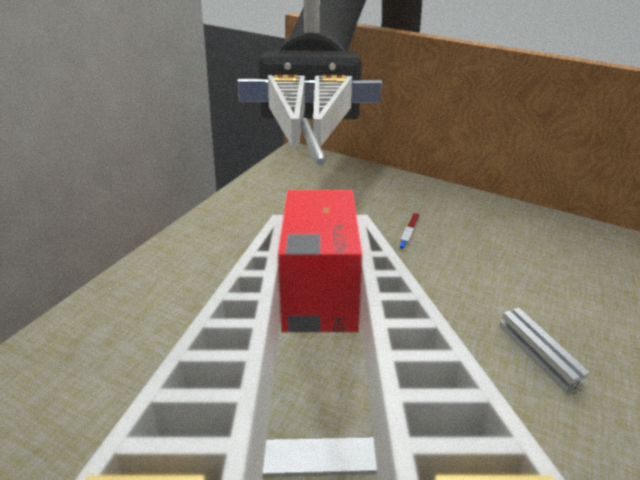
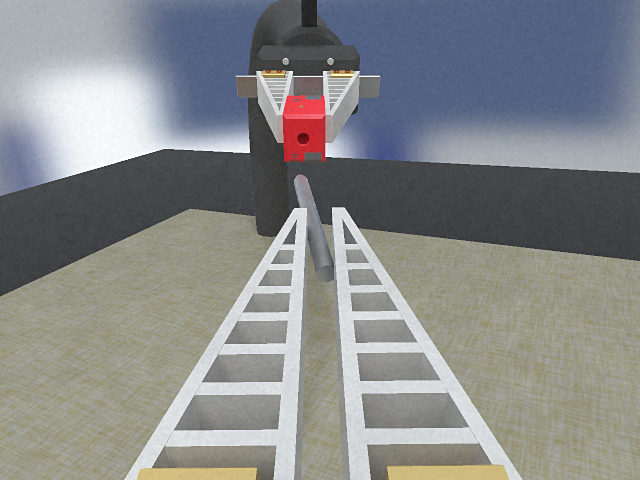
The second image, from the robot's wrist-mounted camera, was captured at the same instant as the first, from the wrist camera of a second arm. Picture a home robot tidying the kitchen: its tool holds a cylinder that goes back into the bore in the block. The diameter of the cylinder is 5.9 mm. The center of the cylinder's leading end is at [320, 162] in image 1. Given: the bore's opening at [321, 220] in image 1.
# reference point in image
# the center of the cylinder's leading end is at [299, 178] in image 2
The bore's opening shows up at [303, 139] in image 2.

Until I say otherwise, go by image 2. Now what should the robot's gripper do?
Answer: Tilt the cylinder's back end 8 degrees left, pivoting on its leading end. Shift the cylinder 1.5 mm away from the camera. Then push it straight in.
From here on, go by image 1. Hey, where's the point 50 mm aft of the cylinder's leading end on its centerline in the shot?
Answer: [308, 133]
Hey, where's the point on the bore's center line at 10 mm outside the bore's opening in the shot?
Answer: [321, 209]
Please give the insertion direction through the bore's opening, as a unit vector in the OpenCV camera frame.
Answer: [0.00, 0.47, -0.88]
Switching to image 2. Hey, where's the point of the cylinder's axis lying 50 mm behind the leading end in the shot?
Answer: [315, 234]
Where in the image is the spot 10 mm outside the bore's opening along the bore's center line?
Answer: [302, 145]
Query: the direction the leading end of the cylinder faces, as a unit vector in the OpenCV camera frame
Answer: [-0.14, -0.48, 0.86]
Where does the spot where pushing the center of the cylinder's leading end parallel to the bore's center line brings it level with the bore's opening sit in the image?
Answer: [303, 136]
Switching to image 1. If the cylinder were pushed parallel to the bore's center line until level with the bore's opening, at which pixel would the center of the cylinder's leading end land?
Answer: [321, 216]
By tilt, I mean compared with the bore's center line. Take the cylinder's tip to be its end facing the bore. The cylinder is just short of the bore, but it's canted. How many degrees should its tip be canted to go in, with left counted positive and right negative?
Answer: +8°
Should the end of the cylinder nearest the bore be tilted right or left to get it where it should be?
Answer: left
